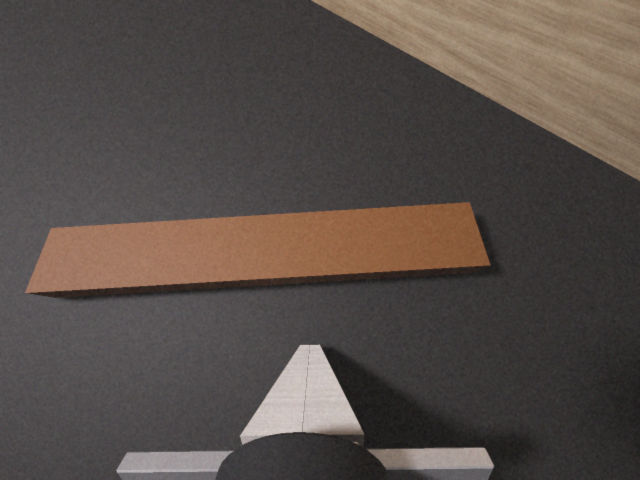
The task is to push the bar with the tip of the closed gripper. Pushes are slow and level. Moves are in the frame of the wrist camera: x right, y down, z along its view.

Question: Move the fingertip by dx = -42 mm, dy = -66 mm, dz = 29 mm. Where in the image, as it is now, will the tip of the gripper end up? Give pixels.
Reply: [249, 231]

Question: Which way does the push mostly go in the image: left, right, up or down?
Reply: up

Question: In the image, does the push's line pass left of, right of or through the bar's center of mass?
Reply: Through it

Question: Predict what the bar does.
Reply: It slides along with almost no turn.
